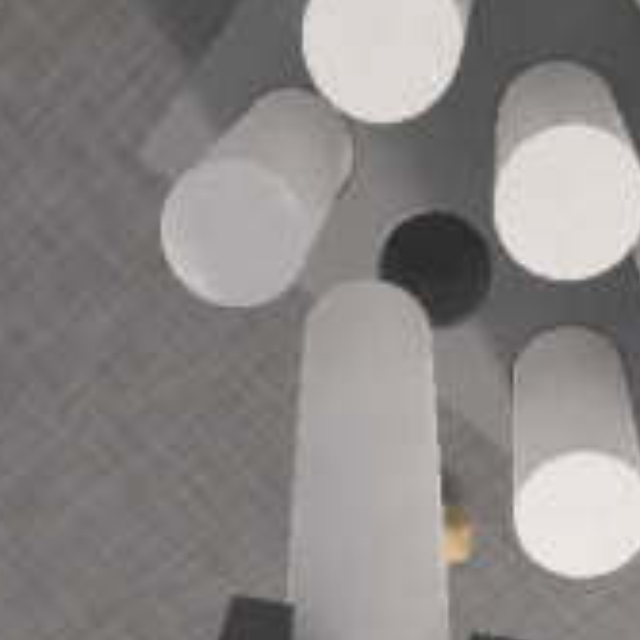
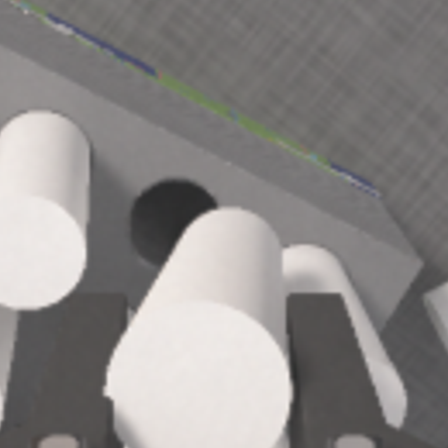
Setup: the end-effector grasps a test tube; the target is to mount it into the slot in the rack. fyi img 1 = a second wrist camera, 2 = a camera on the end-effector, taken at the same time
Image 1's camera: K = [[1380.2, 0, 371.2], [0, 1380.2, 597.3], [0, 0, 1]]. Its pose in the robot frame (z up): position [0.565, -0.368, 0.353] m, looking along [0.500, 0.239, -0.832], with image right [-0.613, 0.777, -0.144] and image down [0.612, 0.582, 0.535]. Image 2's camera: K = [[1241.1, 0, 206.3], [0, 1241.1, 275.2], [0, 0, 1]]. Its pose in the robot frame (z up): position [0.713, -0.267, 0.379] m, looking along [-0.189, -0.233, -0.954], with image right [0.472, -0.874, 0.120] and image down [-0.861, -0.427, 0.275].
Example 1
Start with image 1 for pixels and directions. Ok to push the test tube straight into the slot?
No. Swing the test tube's tail end 8° left and 12° toward the camera, pivoting on its tip. Shift the test tube 10.2 mm right and 4.6 mm toward the camera. Then guide it straight in.
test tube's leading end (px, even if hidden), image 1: (367, 334)
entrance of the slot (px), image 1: (434, 270)
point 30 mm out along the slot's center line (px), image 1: (427, 313)
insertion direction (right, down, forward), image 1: [0.09, -0.48, 0.87]
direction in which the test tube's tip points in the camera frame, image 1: [0.00, -0.67, 0.75]
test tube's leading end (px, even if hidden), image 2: (229, 259)
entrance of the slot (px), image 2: (175, 227)
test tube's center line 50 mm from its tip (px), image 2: (221, 296)
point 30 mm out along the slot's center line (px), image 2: (182, 267)
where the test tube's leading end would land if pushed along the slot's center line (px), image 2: (216, 210)
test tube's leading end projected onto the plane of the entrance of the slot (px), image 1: (383, 280)

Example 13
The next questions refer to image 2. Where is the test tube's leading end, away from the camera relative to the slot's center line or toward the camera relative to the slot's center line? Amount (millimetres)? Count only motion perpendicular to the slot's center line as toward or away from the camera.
toward, 2.0 mm

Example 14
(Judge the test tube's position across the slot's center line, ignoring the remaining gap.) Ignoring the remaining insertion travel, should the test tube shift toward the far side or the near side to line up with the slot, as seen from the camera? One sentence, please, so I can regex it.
It should shift toward the far side.

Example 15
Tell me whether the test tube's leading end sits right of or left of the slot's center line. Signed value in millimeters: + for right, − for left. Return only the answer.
11.0

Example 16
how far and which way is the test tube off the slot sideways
11.0 mm right
